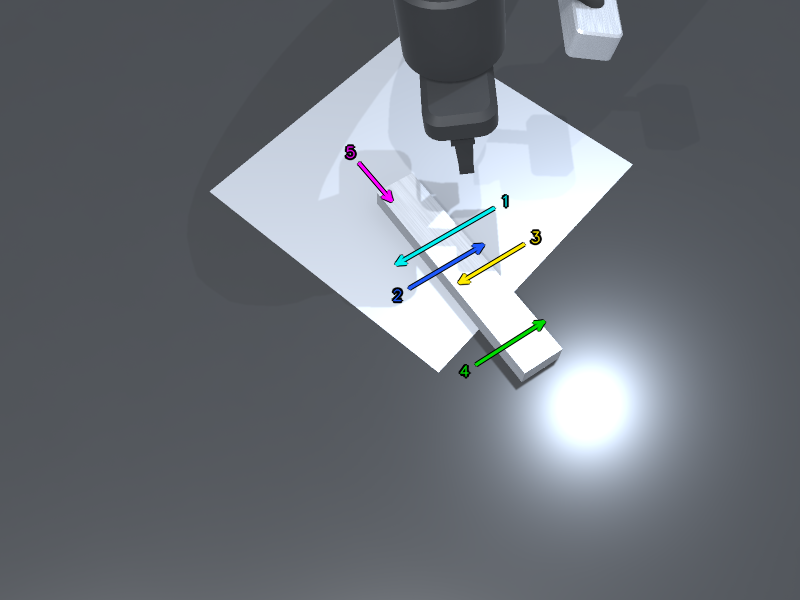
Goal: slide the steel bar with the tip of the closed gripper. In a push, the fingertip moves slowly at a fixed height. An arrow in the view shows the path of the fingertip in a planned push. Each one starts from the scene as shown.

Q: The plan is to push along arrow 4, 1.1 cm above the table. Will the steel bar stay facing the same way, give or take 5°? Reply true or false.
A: false

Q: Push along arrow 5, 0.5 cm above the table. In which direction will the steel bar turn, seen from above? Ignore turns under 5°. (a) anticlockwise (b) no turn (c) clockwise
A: b
